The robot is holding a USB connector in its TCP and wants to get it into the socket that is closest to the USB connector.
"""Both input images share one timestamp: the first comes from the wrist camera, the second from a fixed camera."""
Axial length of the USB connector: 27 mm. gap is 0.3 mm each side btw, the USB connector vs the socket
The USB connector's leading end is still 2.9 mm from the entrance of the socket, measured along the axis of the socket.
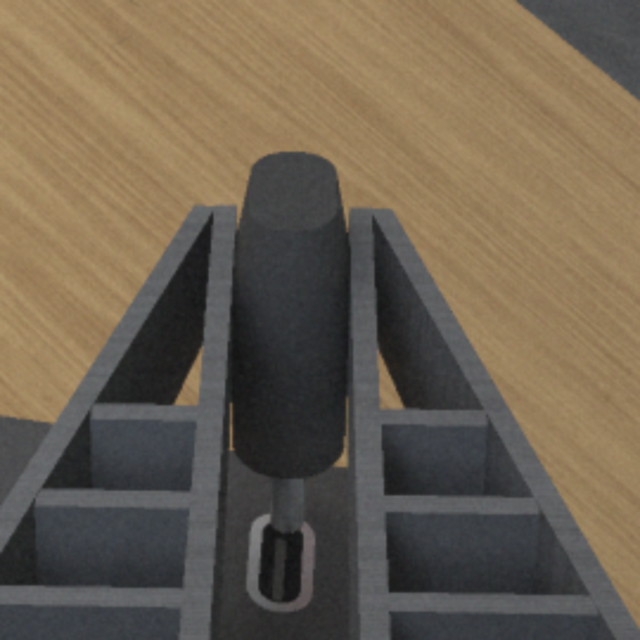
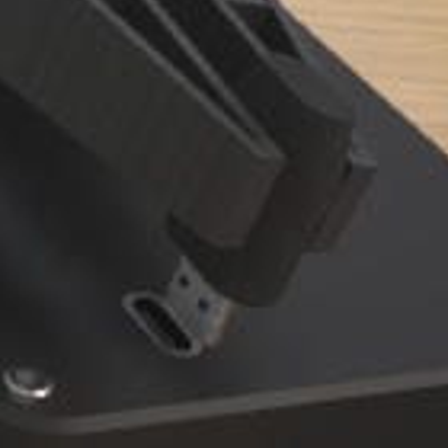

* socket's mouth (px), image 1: [281, 561]
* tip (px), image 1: [287, 499]
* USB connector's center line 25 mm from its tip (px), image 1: [292, 211]
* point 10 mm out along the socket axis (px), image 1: [302, 457]
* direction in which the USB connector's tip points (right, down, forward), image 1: [-0.02, 0.90, 0.44]
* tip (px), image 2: [189, 321]
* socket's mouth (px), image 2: [161, 324]
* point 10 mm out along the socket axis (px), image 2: [188, 237]
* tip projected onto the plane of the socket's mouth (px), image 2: [181, 346]
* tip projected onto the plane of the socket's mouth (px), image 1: [281, 528]
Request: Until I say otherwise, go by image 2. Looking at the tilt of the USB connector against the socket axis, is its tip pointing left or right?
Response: left
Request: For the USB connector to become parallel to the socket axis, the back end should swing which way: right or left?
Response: left
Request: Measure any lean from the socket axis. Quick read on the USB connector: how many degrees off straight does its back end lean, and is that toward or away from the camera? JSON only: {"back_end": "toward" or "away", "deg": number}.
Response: {"back_end": "away", "deg": 3}
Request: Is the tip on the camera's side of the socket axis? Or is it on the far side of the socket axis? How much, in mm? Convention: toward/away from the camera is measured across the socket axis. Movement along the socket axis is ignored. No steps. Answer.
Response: camera's side, 2.7 mm
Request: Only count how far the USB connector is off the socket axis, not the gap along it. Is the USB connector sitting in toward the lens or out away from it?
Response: in
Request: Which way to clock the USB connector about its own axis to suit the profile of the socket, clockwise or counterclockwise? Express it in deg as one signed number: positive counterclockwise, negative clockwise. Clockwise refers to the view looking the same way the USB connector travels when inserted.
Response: -2
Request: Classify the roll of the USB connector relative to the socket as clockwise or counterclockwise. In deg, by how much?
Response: counterclockwise, 2°
